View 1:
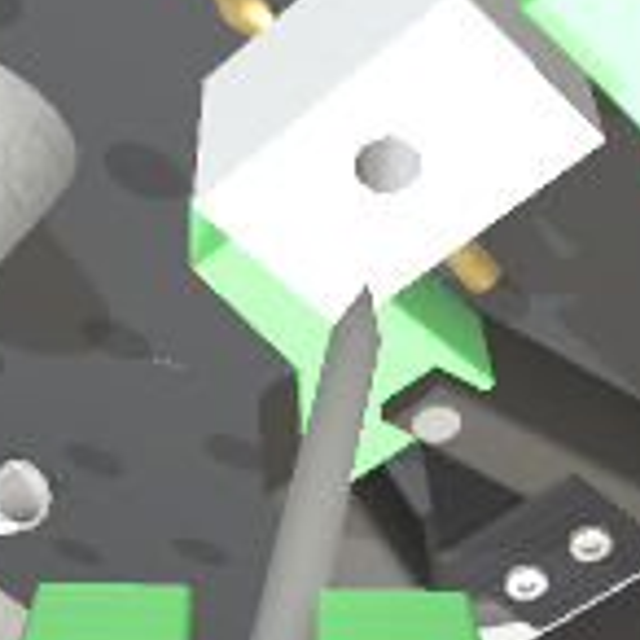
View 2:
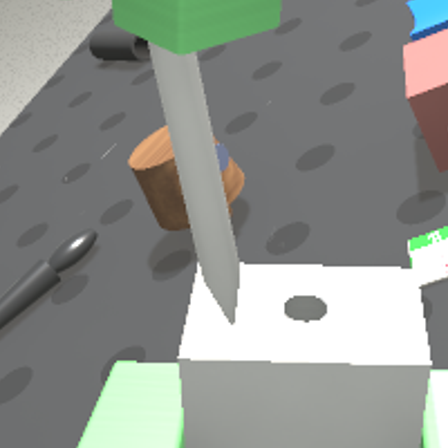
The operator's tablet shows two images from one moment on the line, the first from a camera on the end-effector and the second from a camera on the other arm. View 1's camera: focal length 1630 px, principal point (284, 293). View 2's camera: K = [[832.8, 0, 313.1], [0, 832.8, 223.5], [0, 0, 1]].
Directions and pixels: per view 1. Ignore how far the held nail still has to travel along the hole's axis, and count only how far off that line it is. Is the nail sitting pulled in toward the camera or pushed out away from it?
Pushed out away from the camera, 9.5 mm.
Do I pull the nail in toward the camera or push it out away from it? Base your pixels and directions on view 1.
Pull it in toward the camera, 9.5 mm.
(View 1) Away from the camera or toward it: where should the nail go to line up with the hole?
Toward it
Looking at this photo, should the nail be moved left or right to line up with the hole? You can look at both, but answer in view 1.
It should be moved right.
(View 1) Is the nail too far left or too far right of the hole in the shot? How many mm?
Left, 2.3 mm
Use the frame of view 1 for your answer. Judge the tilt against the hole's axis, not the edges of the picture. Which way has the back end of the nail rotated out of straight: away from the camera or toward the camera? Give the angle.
Away from the camera, 2°
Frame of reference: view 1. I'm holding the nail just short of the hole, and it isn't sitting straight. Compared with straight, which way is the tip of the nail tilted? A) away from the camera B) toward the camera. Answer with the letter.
B
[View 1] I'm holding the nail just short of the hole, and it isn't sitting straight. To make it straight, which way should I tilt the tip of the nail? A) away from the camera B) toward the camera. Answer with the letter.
A
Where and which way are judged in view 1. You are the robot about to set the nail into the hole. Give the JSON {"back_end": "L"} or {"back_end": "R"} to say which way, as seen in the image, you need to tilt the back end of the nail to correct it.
{"back_end": "R"}
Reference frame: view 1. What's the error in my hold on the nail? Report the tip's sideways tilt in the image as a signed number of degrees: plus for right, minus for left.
11°
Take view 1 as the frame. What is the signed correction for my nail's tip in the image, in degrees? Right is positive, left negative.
-11°
